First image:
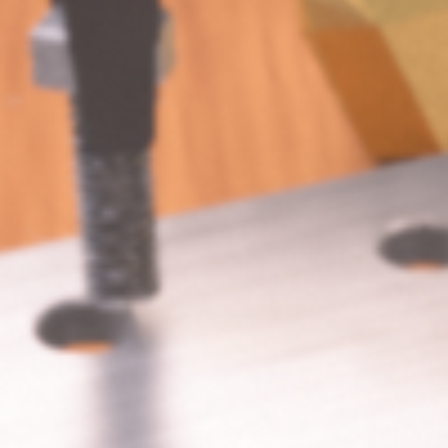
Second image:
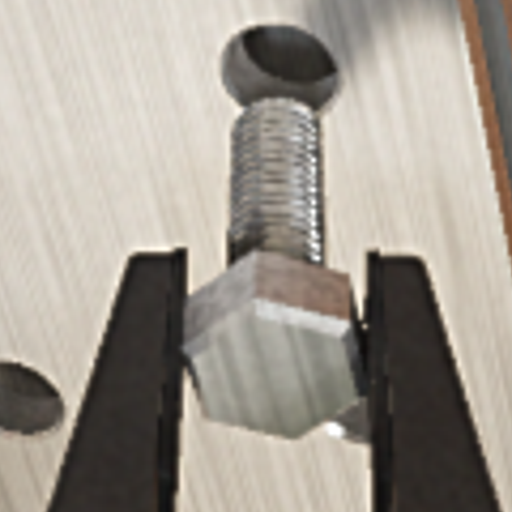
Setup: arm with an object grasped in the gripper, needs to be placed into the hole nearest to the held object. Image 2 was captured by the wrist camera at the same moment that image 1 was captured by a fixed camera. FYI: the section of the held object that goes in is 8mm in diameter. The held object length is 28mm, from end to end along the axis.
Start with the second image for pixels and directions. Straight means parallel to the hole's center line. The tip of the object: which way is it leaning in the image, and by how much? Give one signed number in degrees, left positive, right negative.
12°
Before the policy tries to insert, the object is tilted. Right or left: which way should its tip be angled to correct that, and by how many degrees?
Right, 12 degrees
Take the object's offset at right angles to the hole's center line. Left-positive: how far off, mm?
-1.4 mm
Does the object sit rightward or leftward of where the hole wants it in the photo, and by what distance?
Rightward, 1.4 mm
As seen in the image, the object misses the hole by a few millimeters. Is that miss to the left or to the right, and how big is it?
To the right, 1.4 mm
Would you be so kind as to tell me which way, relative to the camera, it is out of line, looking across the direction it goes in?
Away from the camera
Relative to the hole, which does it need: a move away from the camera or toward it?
toward
